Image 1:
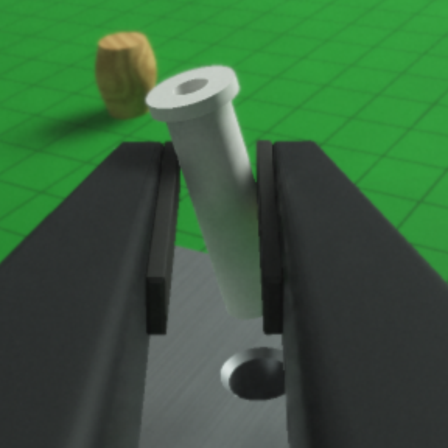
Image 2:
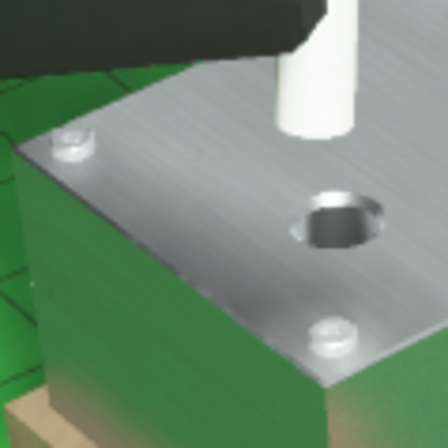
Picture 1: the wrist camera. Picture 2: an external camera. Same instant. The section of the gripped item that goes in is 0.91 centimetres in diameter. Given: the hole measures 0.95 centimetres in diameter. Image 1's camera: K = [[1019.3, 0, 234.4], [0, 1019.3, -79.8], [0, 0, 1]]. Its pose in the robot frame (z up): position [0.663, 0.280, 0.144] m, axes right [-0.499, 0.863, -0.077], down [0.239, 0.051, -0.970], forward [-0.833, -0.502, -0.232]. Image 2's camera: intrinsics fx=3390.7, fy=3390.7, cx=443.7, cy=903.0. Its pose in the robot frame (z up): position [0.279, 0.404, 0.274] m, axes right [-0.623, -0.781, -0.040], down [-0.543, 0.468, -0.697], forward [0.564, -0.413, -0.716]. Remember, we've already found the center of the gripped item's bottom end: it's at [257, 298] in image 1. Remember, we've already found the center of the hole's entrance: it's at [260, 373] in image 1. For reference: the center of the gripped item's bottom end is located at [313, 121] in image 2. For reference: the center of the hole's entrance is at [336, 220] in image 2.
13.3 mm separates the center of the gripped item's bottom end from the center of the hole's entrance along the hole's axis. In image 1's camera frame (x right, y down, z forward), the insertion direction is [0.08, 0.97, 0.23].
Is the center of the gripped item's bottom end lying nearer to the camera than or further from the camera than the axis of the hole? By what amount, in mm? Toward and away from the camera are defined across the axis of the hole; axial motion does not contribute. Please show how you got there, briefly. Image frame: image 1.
Image 1: tip at [257, 298], hole at [260, 373]
Image 2: tip at [313, 121], hole at [336, 220]
Let g be the gap along the axis, d the offset away from image 1's camera, and s the offset to the right in image 1
s ≈ 0.4 mm
In image 1 it looks 9.5 mm out along the axis: 0.79 g + 0.61 d = 9.5
In image 2 it looks -1.8 mm across the axis (right is positive): 0.92 d - 0.4 s = -1.8
Solving: g = 13.4 mm, d = -1.8 mm
So: 1.8 mm nearer

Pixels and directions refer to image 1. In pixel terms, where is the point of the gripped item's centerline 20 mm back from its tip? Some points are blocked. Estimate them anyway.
[217, 171]

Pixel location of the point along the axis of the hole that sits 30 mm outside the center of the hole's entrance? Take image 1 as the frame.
[245, 184]

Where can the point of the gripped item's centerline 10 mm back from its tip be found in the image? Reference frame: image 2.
[316, 37]

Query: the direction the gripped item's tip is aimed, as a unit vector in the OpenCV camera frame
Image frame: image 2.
[-0.05, 0.82, 0.58]

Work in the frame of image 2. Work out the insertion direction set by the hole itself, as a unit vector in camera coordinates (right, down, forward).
[0.04, 0.70, 0.72]

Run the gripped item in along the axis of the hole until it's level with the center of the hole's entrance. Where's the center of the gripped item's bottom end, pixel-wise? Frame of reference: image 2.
[321, 219]

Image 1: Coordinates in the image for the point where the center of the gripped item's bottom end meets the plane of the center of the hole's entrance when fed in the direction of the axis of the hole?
[264, 381]

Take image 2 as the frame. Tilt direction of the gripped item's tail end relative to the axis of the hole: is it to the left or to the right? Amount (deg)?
6 degrees right
